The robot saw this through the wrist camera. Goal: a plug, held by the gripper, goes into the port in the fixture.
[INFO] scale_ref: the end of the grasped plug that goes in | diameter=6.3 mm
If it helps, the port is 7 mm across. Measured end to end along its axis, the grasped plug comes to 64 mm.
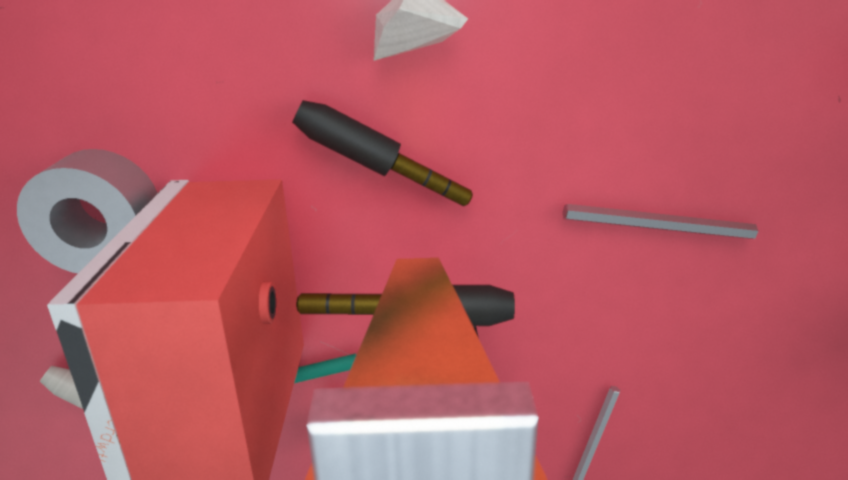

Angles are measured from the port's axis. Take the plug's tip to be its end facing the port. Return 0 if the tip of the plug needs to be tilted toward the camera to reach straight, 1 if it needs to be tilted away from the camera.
0

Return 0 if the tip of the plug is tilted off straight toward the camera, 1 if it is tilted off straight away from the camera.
1

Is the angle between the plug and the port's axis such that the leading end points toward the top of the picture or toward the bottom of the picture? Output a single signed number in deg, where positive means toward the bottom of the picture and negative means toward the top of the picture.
-2

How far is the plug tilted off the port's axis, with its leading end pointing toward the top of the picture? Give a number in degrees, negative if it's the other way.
2
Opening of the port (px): (272, 302)
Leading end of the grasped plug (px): (297, 303)
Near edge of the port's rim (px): (269, 302)
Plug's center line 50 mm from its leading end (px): (465, 305)
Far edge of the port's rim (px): (275, 302)
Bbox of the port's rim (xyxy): [269, 290, 275, 314]
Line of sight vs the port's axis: 77 degrees
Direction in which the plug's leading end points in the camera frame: [-1.00, -0.01, 0.04]
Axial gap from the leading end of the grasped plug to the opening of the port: 7.5 mm
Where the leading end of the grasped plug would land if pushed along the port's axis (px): (272, 304)
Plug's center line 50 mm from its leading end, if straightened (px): (464, 298)
